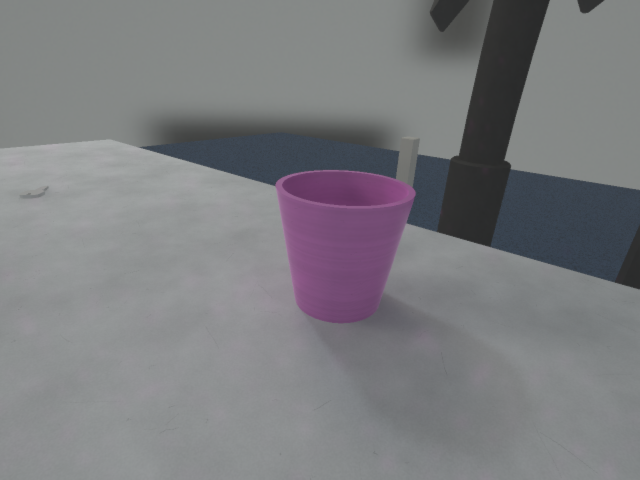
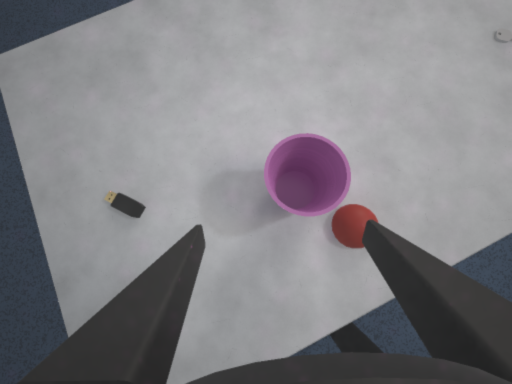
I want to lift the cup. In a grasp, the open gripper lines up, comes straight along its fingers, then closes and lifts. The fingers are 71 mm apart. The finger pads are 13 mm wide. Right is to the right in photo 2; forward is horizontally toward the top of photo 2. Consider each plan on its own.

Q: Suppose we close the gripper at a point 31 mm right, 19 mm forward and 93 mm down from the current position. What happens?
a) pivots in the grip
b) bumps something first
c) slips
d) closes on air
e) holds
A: c

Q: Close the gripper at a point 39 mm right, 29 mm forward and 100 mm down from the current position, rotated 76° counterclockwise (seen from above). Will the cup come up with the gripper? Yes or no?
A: No

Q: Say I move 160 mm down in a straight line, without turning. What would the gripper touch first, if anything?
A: The table
